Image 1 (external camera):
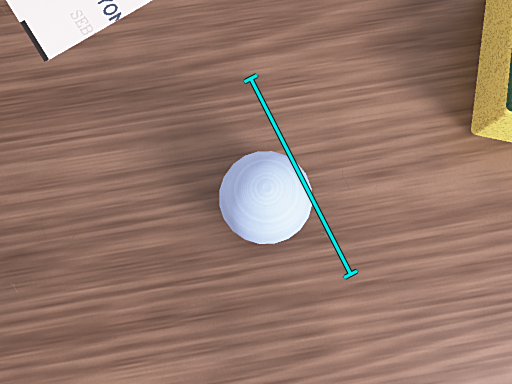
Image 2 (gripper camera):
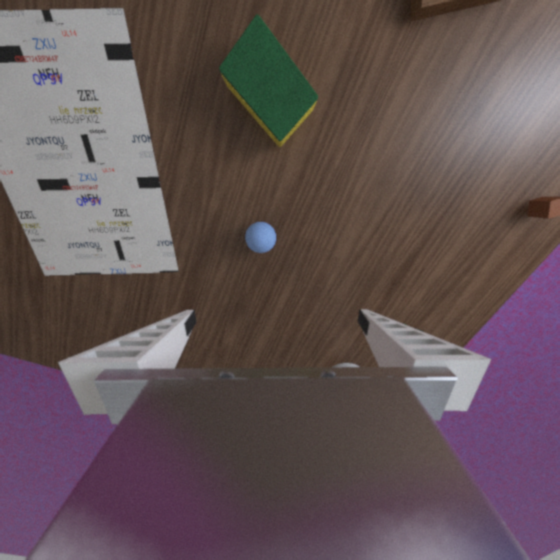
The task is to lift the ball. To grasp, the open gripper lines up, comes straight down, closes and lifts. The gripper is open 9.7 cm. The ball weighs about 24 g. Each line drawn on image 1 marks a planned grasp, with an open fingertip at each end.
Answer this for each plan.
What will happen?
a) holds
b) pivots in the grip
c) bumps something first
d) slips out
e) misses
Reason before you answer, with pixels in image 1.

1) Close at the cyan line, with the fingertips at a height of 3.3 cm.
Open fingertips: (250, 78) and (350, 274)
Way in: clear.
The fingers overlap it by 0.6 cm from their tips.
They meet a corner or a slope.
That's too steep for friction to hold.
Answer: d
